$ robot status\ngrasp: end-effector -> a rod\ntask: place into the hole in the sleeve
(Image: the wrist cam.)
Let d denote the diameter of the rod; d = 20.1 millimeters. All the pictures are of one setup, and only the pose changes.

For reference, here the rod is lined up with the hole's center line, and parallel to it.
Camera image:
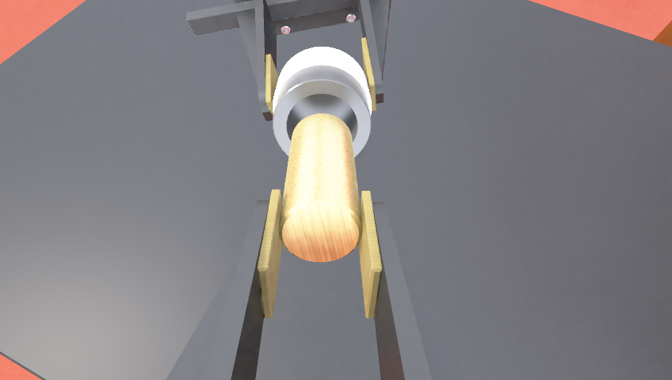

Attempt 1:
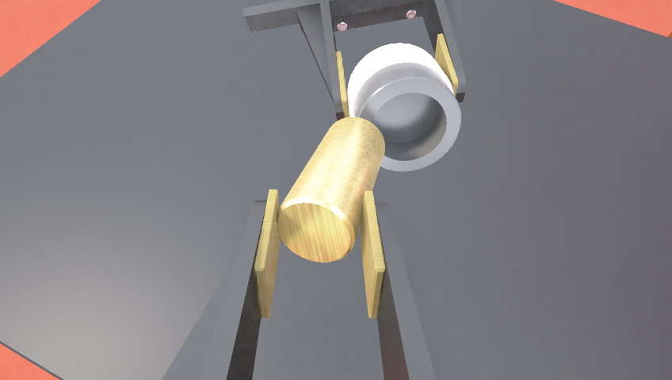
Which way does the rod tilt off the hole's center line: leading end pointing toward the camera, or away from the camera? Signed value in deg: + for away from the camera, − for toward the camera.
6
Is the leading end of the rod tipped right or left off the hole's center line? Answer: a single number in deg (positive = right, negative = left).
15

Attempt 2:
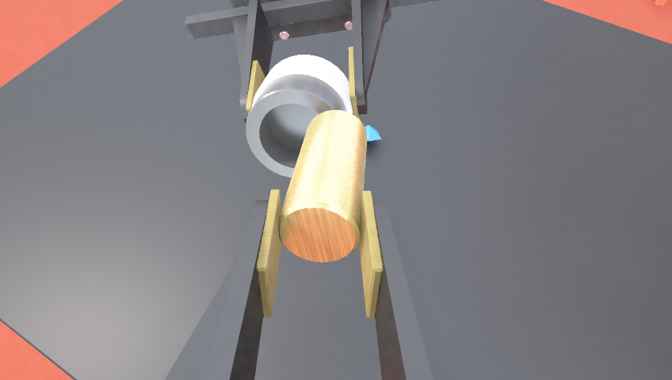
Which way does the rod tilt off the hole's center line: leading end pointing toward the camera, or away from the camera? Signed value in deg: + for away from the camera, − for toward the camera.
-3
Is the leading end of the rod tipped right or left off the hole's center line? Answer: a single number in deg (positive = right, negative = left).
1

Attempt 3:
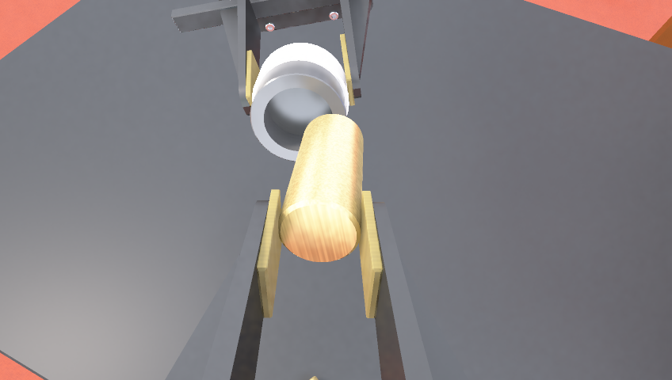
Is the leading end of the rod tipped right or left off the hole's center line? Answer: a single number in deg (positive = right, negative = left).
5

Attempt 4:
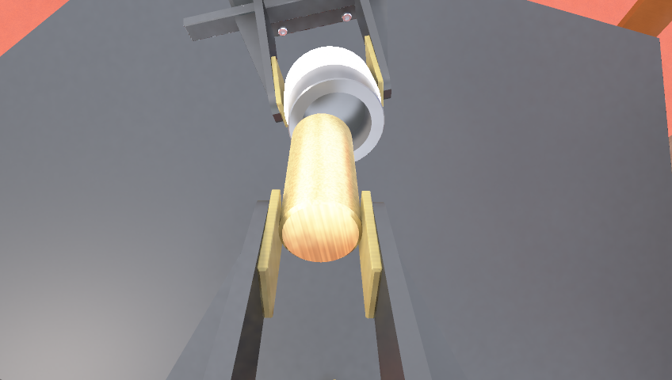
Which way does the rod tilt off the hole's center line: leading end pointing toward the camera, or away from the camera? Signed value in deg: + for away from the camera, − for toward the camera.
1
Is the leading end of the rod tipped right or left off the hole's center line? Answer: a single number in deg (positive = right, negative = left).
4

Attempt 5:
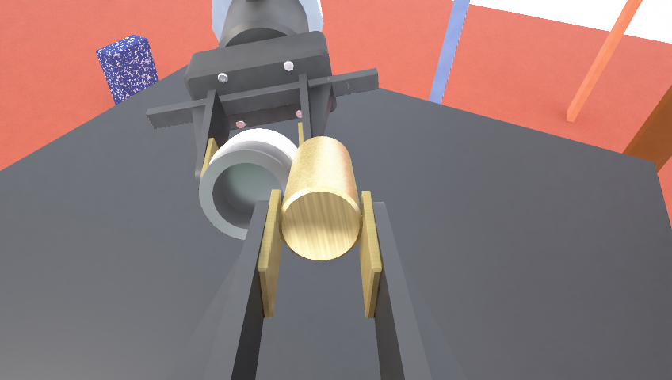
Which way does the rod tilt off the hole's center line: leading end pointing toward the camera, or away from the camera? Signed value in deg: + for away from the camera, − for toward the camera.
-3

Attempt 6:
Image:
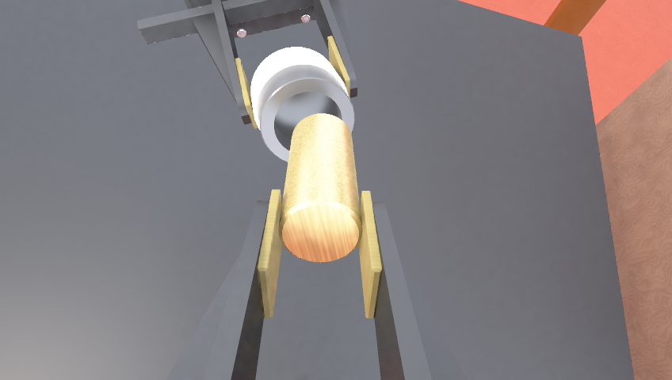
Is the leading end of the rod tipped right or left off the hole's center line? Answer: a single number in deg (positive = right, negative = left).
11

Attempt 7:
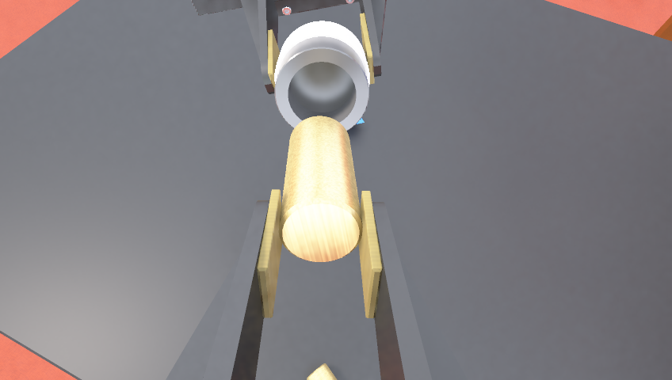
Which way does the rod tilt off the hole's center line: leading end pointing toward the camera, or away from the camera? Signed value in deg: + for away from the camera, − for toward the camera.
2
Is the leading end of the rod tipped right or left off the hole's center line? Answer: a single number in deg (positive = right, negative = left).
-1
